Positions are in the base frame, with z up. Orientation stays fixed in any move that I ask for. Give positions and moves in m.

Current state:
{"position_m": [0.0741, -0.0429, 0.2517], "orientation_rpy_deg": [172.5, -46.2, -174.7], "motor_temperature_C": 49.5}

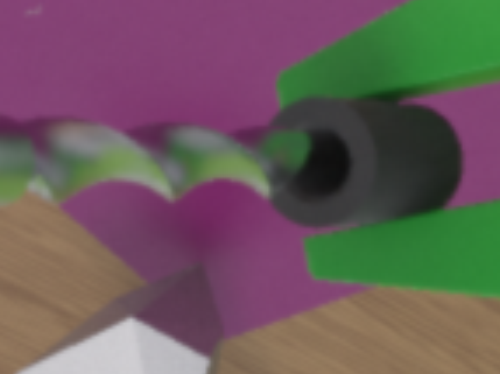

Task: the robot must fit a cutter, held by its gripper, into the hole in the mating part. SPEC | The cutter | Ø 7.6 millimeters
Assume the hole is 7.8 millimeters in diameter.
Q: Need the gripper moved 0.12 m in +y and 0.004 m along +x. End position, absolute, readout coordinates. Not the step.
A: [0.0781, 0.0771, 0.2517]
